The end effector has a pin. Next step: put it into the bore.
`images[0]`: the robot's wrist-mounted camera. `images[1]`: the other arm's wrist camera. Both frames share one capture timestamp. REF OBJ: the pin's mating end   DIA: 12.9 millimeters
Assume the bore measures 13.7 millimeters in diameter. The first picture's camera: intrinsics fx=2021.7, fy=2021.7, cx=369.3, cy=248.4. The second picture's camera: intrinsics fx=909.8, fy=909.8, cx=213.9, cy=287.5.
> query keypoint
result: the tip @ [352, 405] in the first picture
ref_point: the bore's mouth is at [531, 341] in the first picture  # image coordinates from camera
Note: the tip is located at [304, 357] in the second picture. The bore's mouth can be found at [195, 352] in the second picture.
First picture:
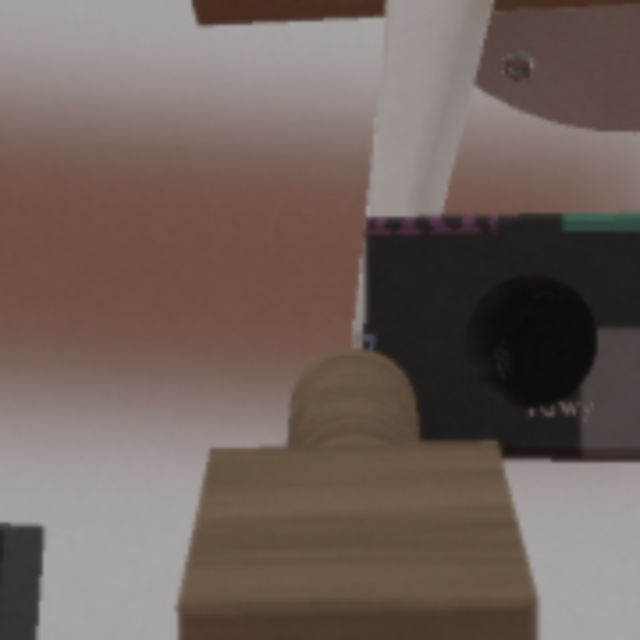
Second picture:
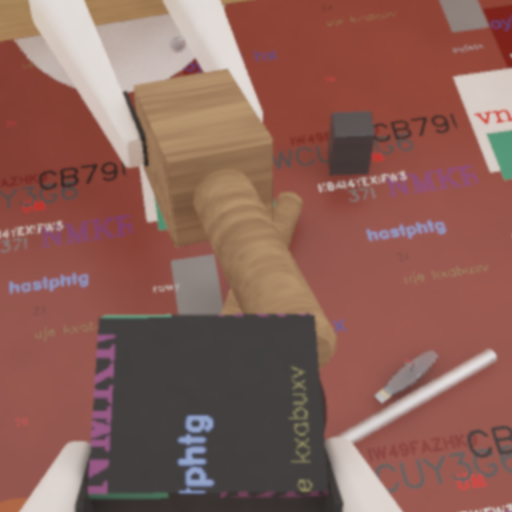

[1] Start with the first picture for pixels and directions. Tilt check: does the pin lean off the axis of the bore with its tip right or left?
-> left

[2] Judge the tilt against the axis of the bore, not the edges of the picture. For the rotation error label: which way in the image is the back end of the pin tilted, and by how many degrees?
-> Right, 15°

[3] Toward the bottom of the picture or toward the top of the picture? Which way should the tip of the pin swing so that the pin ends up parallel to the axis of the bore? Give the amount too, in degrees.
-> down, 19 degrees

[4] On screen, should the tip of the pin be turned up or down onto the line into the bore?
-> down

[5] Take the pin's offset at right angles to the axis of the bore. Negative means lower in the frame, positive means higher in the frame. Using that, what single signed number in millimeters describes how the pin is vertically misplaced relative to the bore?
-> -6 mm
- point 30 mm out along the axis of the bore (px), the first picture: [471, 314]
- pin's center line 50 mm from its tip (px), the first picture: [356, 579]
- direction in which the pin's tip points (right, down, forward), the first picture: [-0.01, -0.20, 0.98]
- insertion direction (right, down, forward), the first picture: [0.25, 0.12, 0.96]
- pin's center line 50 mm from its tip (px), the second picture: [222, 195]
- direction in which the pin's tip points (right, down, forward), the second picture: [0.27, 0.62, -0.74]
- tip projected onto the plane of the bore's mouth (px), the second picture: [305, 369]
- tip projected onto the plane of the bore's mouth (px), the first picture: [358, 406]

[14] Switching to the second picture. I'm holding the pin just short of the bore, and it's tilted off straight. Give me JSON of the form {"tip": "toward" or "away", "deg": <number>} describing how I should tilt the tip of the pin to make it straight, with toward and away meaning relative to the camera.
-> {"tip": "away", "deg": 18}
